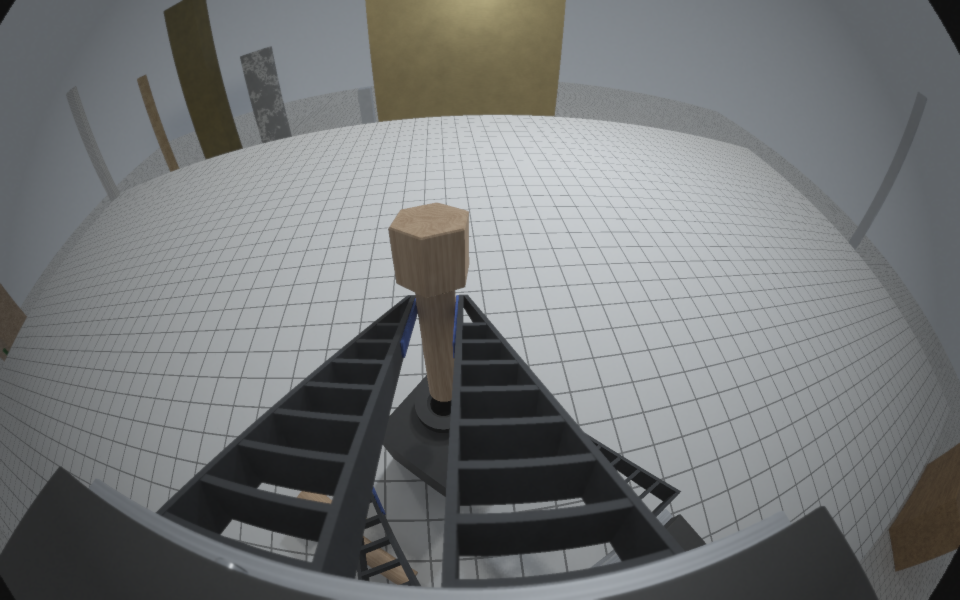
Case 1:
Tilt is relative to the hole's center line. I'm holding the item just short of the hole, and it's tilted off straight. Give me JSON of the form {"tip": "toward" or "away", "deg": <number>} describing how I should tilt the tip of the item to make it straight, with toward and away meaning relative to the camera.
{"tip": "away", "deg": 9}
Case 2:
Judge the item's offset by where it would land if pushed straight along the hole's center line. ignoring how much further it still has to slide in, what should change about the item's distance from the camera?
make it farther
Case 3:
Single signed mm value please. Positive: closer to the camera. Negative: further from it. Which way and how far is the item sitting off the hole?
5.6
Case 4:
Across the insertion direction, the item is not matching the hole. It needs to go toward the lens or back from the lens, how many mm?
Back from the lens, 5.6 mm.
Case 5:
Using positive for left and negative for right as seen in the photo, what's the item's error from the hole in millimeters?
-1.7 mm
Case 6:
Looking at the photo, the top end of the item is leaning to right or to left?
right
